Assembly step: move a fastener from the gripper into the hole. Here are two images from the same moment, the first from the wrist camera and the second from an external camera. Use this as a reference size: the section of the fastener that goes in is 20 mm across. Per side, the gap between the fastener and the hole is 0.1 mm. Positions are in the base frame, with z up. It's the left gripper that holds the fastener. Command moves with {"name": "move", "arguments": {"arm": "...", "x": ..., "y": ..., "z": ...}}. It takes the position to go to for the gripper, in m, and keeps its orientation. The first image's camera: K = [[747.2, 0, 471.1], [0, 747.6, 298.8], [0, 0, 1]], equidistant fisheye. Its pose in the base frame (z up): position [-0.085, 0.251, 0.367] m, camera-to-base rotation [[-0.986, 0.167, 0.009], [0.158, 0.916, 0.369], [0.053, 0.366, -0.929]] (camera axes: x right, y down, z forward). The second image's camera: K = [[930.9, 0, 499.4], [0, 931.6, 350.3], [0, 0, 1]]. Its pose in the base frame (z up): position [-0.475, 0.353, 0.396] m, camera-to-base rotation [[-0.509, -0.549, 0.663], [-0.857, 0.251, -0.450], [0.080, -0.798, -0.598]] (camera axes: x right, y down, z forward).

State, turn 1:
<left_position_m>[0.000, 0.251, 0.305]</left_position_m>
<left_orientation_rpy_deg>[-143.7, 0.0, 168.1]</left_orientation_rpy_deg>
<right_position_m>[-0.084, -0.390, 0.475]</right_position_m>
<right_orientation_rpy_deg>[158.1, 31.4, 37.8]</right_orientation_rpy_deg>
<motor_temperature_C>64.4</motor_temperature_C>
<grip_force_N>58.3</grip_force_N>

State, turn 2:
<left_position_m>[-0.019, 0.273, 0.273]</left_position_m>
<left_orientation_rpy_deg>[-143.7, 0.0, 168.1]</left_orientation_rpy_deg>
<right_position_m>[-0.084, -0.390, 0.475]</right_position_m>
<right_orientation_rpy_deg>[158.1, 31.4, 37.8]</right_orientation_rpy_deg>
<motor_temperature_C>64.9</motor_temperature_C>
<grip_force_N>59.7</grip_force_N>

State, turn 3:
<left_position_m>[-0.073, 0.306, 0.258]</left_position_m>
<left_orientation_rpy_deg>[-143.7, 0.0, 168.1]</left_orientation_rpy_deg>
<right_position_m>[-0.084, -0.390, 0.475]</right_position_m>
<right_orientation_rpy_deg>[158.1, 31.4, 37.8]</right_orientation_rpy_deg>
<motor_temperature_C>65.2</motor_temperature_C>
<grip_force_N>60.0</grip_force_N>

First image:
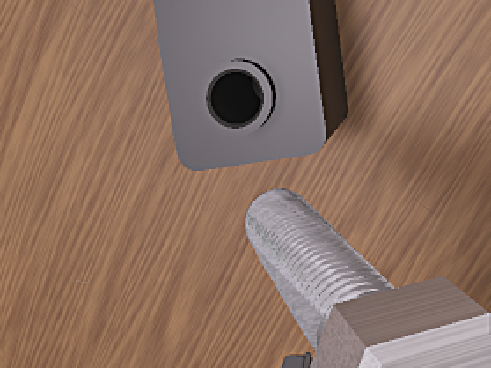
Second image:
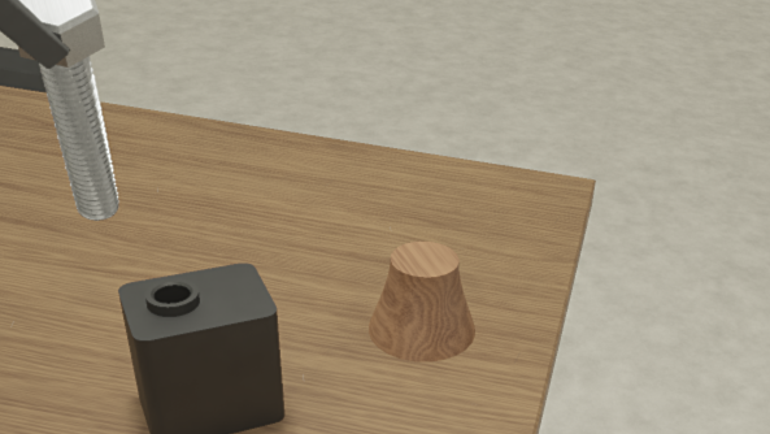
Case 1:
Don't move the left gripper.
{"name": "move", "arguments": {"arm": "left", "x": -0.073, "y": 0.306, "z": 0.258}}
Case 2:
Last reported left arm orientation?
[-143.7, 0.0, 168.1]
